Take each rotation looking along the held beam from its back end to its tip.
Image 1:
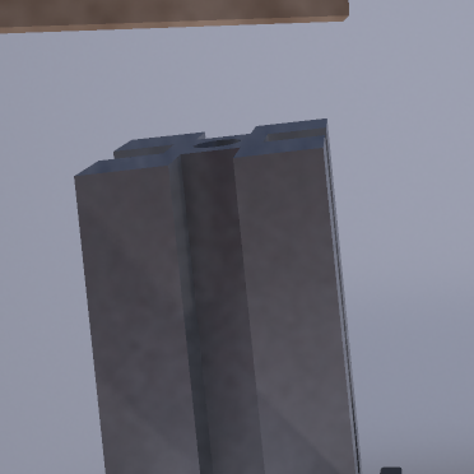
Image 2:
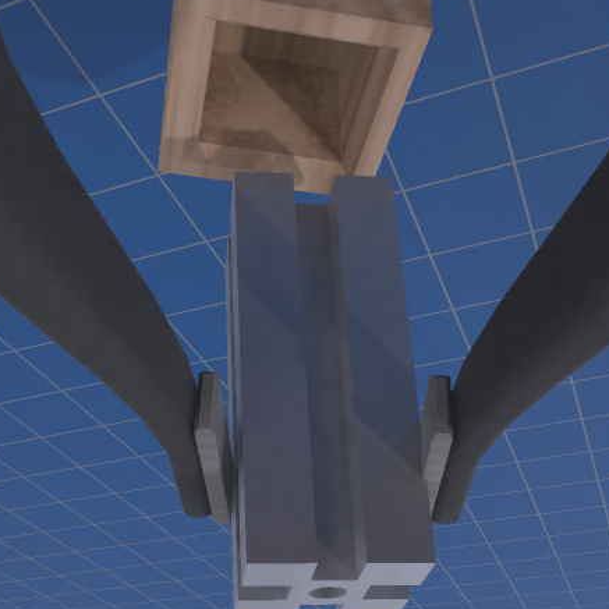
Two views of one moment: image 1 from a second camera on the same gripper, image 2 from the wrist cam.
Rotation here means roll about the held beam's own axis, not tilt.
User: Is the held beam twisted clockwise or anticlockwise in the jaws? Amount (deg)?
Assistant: 8° clockwise
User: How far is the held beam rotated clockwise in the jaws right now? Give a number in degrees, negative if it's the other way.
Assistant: 8
